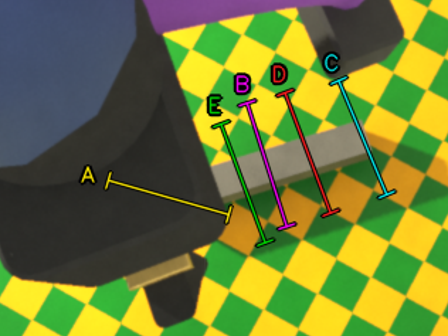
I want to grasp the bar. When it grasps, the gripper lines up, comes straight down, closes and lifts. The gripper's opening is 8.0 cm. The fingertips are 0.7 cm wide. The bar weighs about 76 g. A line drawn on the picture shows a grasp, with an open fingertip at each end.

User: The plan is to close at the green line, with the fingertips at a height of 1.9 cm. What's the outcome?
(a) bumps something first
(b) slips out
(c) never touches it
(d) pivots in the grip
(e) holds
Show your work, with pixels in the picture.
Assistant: Open fingertips: (221, 124) and (265, 242)
Way in: clear.
The fingers overlap it by 1.2 cm from their tips.
Width at the pads: 2.0 cm
Once gripped, the pads press on it head-on.
Weight: about 76 g
Center of mass: (267, 169), 1.7 cm horizontally from the middle of where it's gripped
The pads can hold that.
Answer: e
